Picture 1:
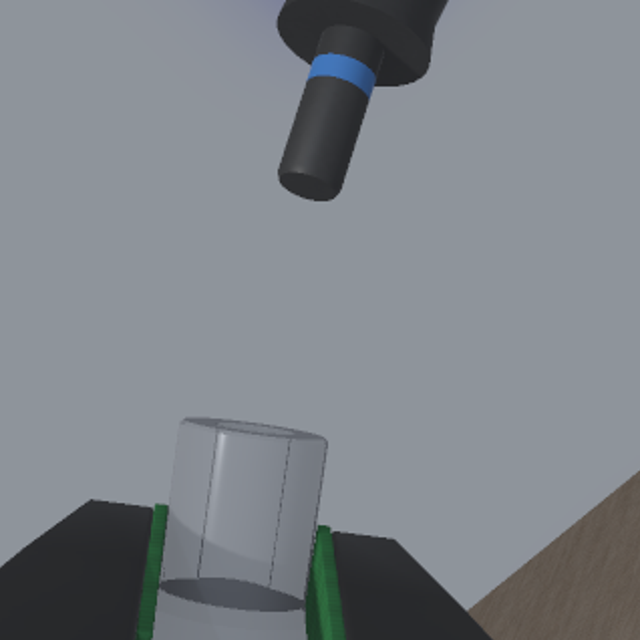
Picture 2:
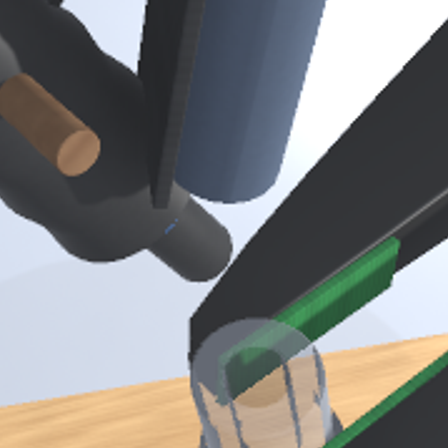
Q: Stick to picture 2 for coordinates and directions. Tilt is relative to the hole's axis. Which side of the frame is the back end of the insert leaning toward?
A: Left
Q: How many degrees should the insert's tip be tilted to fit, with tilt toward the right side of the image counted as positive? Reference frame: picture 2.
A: -22°
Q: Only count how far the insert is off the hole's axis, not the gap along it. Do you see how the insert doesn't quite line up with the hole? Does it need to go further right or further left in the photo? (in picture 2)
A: It needs to go further right.
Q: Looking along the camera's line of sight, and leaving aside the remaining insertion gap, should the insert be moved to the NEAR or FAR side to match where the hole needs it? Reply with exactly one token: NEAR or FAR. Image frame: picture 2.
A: NEAR
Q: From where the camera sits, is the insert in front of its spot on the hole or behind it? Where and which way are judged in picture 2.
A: behind
